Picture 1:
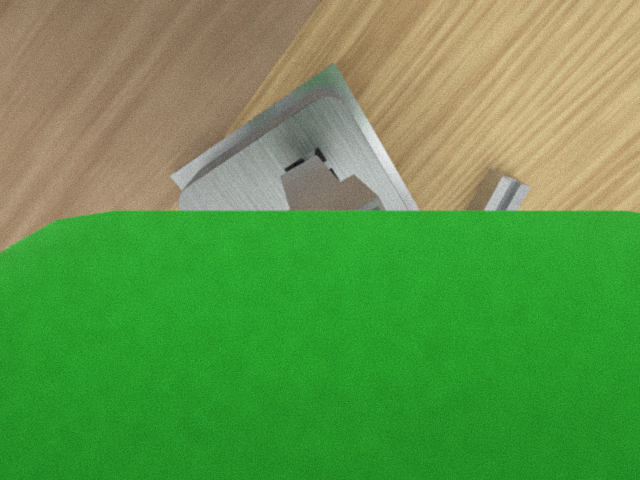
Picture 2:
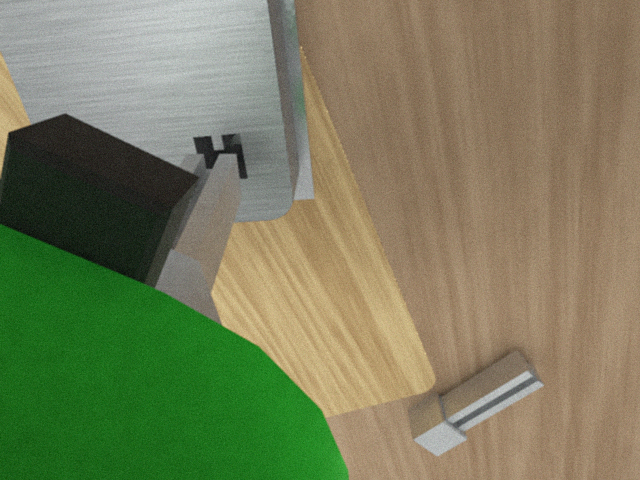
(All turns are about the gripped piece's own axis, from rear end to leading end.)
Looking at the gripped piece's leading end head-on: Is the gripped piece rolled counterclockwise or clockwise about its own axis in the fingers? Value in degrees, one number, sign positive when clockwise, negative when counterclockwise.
27.5
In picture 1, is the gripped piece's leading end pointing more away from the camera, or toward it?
Away
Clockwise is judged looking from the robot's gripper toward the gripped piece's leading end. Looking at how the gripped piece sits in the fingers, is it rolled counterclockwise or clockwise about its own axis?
Counterclockwise
